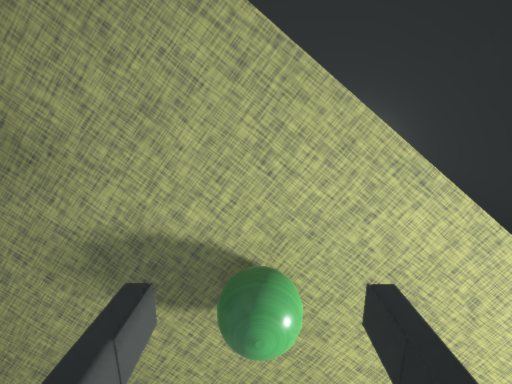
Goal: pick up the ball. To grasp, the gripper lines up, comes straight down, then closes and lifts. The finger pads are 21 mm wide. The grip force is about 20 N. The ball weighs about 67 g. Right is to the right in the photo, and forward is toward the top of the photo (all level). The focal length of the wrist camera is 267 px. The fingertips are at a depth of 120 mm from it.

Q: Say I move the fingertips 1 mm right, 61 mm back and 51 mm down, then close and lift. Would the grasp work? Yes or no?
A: Yes

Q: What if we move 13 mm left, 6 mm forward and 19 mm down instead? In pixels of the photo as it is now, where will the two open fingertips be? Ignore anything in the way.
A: [143, 269] and [325, 269]

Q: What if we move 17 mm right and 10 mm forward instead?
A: [192, 283] and [406, 283]
